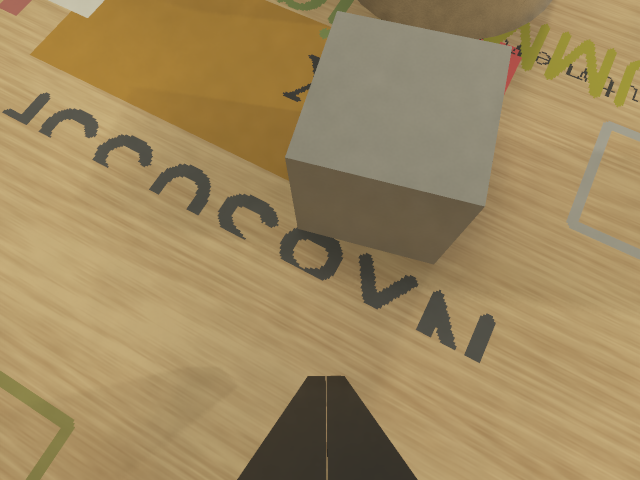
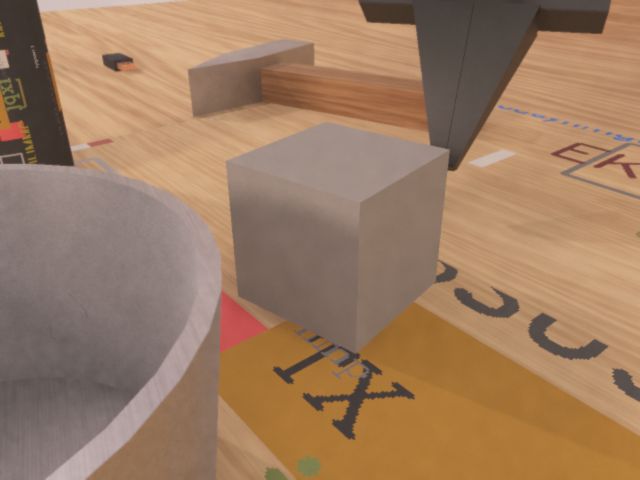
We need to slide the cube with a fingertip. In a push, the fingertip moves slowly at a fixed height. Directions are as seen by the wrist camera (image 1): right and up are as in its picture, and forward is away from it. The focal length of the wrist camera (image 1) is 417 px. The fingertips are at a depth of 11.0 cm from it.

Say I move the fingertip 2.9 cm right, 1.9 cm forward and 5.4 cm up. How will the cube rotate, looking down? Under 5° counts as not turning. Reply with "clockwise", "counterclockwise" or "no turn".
counterclockwise

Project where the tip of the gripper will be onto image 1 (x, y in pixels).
(419, 187)

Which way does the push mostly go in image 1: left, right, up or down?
up

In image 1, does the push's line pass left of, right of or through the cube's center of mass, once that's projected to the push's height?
Right of it

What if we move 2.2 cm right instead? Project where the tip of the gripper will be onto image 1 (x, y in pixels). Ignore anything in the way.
(410, 384)

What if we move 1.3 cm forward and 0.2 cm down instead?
(325, 374)

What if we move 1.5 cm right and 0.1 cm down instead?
(384, 388)

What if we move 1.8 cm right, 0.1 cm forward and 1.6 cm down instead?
(394, 441)
